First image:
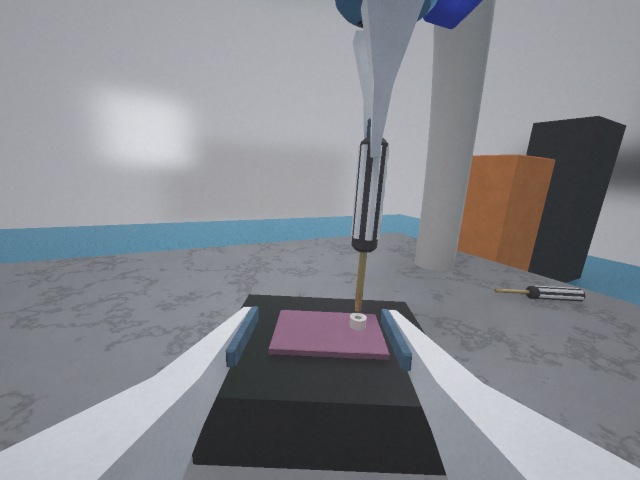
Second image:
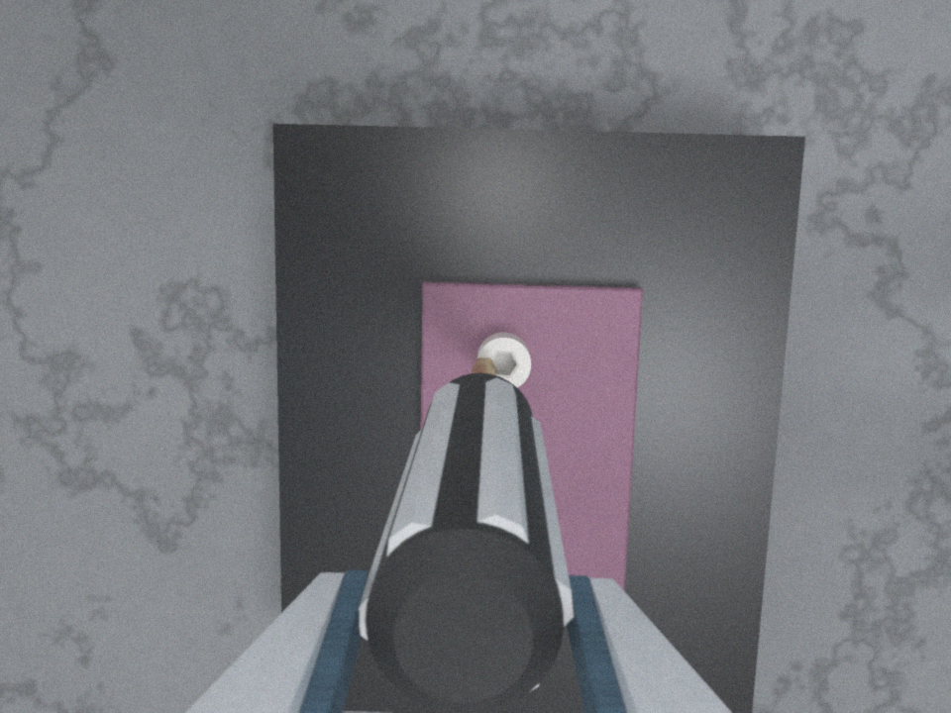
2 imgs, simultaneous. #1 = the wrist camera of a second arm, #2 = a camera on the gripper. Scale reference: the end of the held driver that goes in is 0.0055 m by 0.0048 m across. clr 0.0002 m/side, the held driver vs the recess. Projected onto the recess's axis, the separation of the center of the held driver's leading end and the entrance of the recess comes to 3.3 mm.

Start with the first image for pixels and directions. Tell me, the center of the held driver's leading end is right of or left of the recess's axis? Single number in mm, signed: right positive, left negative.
-0.9
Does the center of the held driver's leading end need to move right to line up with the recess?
yes
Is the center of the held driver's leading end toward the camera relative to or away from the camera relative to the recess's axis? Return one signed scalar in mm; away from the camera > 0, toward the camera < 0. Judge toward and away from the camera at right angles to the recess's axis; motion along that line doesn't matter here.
+4.4
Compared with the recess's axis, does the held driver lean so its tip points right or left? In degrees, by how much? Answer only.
0 degrees
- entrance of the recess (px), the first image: (358, 316)
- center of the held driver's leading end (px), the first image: (357, 310)
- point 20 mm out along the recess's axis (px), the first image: (360, 292)
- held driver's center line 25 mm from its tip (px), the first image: (360, 280)
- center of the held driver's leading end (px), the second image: (484, 367)
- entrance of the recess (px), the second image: (503, 364)
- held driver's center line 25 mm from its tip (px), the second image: (482, 391)
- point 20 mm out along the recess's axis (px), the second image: (504, 383)
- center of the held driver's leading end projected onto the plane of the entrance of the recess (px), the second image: (484, 364)
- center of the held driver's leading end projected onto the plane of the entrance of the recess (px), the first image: (357, 313)
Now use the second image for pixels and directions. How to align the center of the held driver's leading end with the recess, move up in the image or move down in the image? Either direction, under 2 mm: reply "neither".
neither
